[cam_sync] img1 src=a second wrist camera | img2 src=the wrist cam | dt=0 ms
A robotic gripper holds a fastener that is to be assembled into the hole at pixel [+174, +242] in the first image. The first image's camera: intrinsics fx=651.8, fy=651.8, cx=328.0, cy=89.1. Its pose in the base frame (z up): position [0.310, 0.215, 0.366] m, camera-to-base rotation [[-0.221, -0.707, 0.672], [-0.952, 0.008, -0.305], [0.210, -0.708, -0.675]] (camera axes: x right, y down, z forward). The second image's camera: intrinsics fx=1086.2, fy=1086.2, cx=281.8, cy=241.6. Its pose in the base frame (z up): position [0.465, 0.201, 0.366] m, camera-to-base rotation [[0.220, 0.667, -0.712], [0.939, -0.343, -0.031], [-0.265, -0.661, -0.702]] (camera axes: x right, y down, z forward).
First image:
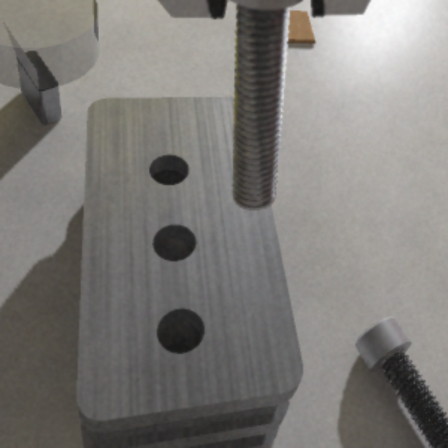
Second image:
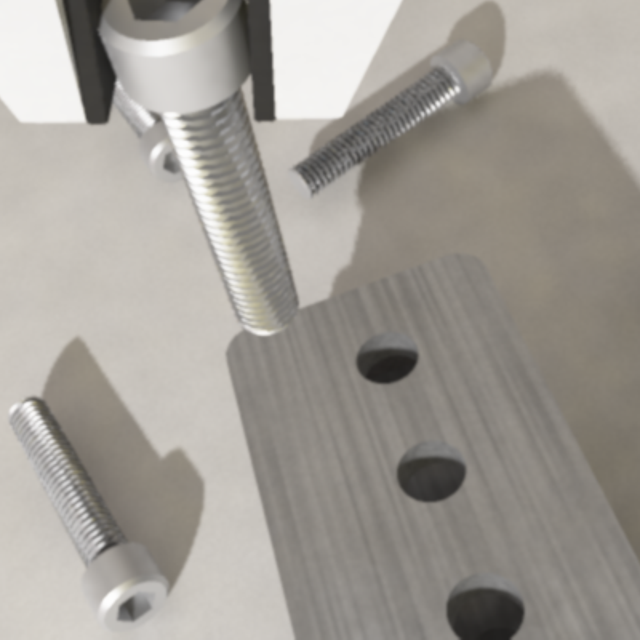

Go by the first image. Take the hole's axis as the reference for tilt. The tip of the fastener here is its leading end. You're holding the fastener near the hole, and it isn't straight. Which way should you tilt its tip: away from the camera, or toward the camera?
away
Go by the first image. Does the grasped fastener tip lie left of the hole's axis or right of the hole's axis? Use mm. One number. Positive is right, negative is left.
13.8
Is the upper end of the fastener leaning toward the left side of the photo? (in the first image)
Yes
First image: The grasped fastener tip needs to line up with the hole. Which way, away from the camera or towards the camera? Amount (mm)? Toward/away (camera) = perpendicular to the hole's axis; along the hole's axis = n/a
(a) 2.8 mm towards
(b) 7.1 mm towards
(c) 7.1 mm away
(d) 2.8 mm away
c
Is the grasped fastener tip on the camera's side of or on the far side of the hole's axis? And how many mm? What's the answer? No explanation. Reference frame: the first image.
7.1 mm to the camera's side
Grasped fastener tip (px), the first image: x=254, y=195
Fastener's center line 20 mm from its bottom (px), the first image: x=258, y=107
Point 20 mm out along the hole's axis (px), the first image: x=179, y=185
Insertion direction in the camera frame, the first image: [-0.21, 0.71, 0.67]
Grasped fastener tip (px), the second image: x=267, y=307
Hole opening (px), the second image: x=431, y=471
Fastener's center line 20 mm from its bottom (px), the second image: x=234, y=206
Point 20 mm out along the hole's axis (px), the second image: x=402, y=383
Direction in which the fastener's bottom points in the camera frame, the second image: [0.16, 0.57, 0.81]
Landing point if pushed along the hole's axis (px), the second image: x=325, y=440
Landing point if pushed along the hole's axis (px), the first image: x=235, y=279
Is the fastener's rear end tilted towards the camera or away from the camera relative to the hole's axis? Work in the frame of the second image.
Towards
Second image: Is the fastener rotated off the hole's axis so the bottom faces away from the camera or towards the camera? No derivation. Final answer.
Away
